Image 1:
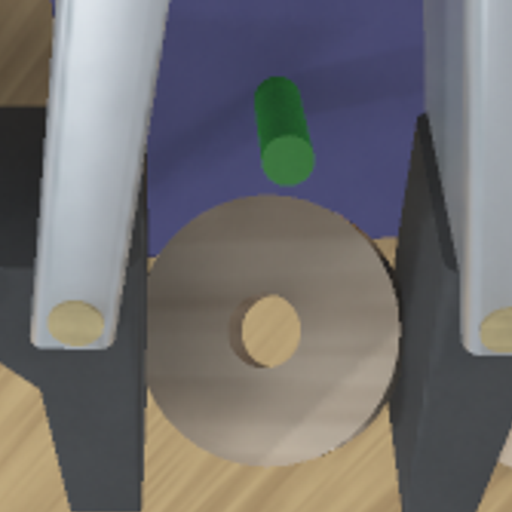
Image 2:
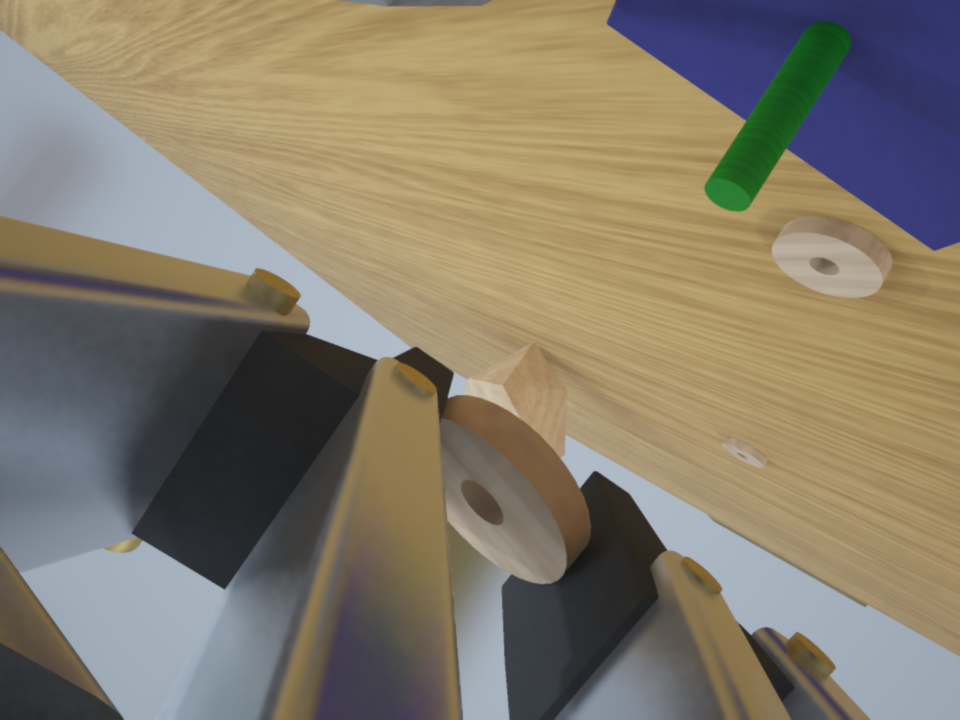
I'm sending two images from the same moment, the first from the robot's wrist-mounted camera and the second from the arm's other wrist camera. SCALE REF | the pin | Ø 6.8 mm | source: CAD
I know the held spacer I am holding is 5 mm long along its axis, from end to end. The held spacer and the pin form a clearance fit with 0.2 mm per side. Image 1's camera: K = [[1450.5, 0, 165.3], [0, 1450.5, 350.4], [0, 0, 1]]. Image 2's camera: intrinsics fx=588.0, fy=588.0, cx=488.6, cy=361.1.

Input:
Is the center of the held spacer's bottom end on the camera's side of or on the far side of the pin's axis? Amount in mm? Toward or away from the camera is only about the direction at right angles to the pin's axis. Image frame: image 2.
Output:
Far side, 0.2 mm
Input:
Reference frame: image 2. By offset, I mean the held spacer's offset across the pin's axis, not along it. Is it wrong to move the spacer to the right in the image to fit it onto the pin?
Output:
No
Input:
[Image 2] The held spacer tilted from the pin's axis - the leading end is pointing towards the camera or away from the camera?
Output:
Away
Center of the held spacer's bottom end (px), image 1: [277, 331]
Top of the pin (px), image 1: [288, 160]
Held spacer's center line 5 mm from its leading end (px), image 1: [264, 330]
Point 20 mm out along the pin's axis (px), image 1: [298, 215]
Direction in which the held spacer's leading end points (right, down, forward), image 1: [0.32, 0.00, 0.95]
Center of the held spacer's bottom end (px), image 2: [507, 476]
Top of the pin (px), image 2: [726, 195]
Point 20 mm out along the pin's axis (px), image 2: [652, 311]
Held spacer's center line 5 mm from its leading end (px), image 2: [482, 501]
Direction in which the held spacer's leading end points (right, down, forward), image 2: [0.66, -0.52, 0.55]
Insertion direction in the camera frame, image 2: [0.56, -0.82, 0.13]
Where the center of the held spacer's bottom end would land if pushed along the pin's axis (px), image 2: [700, 182]
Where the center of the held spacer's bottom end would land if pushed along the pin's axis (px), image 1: [257, 170]
